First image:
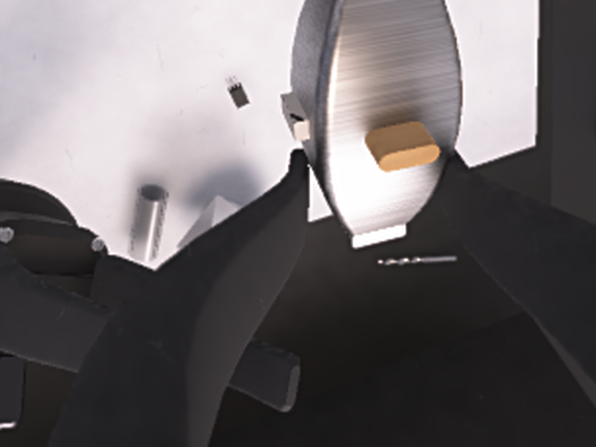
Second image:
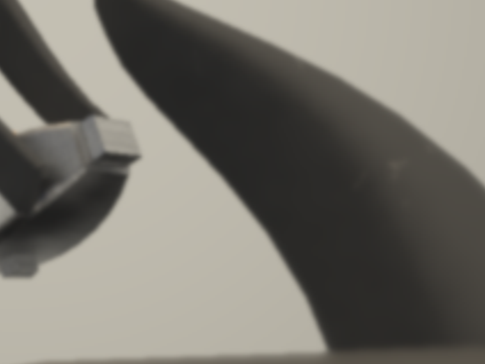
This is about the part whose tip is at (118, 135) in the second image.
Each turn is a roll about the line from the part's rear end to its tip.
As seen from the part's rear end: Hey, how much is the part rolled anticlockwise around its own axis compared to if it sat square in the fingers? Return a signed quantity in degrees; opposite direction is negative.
16
